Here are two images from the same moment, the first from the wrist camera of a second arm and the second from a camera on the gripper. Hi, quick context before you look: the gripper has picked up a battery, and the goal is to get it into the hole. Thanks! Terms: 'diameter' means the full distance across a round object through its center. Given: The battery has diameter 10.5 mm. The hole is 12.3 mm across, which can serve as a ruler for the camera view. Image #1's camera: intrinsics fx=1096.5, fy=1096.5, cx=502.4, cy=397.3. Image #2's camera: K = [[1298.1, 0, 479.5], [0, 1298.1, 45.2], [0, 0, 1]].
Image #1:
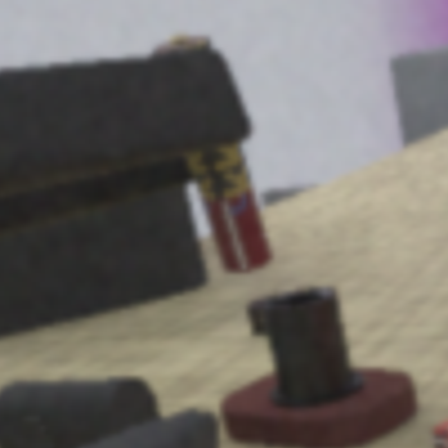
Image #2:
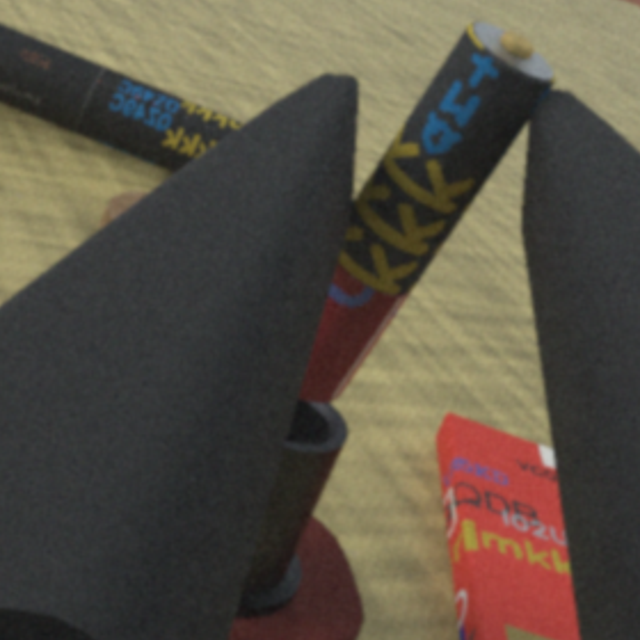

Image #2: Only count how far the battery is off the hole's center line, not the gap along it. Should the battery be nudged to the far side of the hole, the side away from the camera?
Yes

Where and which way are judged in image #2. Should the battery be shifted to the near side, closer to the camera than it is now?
No

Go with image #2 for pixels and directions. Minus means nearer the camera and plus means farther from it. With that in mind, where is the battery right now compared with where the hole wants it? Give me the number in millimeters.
-9.0 mm

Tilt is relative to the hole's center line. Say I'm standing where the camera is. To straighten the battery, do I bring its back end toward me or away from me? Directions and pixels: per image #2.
Away

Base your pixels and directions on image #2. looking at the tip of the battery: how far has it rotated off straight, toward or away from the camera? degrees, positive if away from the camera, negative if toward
+8°

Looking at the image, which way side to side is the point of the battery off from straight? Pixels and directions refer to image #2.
Left
